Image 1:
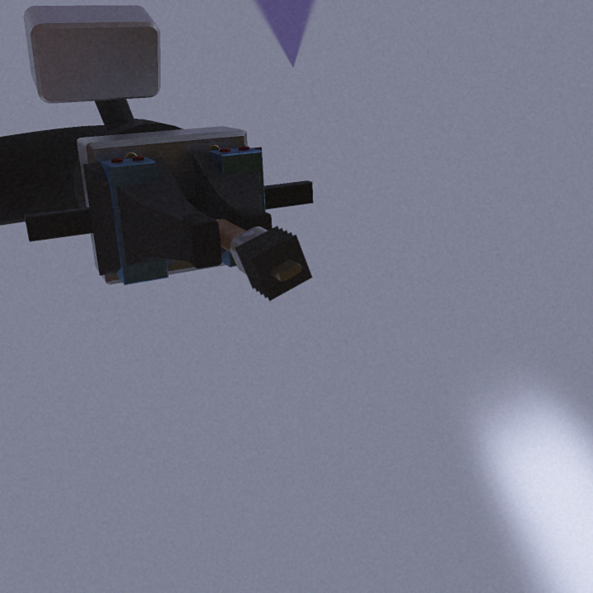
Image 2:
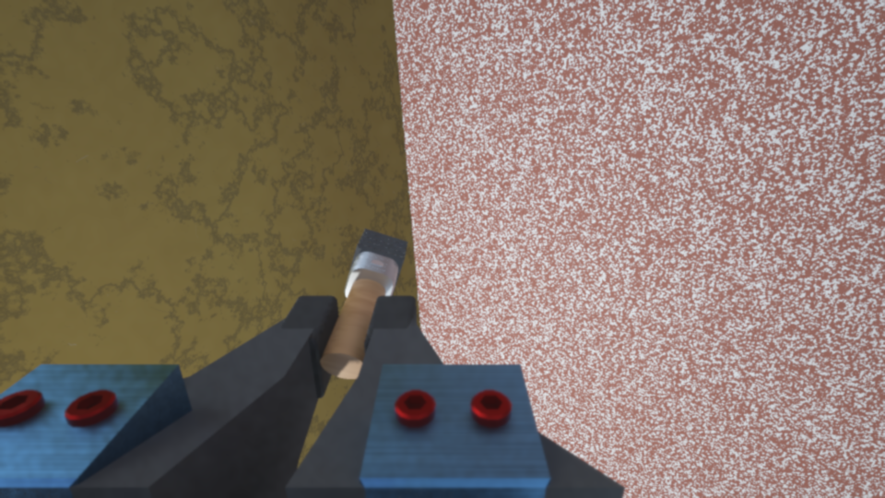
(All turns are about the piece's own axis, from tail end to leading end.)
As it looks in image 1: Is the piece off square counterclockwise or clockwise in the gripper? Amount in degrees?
19° counterclockwise
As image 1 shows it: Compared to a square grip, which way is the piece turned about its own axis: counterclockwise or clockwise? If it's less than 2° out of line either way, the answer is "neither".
Counterclockwise
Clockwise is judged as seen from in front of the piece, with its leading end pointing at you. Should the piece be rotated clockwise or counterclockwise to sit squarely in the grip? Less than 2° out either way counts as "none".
Clockwise
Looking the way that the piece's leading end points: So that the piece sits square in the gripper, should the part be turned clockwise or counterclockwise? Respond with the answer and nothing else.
Counterclockwise
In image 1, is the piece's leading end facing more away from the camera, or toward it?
Toward
